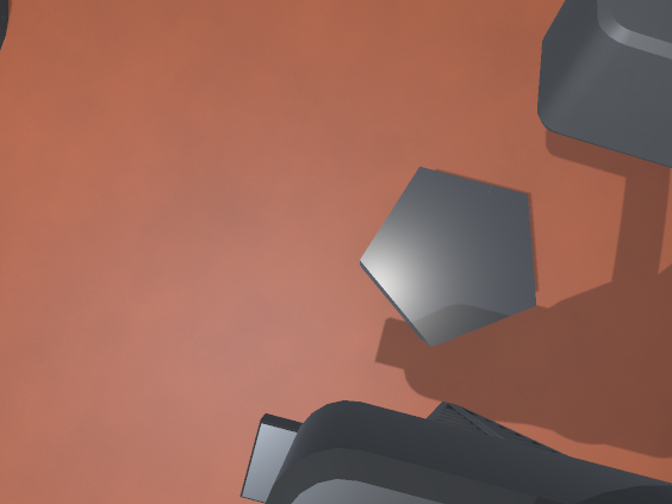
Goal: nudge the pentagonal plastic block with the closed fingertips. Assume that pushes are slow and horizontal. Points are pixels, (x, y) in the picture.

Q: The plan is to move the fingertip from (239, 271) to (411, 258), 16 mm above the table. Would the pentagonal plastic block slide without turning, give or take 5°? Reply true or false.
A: true
